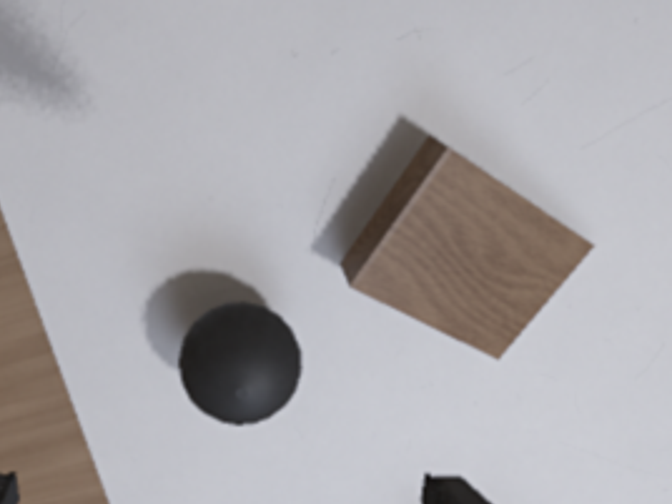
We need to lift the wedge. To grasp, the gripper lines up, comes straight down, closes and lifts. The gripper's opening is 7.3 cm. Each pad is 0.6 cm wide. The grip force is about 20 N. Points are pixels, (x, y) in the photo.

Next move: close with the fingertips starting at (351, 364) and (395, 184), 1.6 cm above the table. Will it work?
No.
